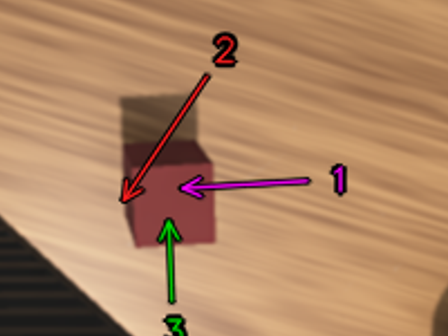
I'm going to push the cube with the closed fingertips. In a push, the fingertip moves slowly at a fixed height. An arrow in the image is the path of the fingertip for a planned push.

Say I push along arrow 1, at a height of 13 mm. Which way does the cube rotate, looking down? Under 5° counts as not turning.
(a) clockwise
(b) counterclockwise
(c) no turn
c
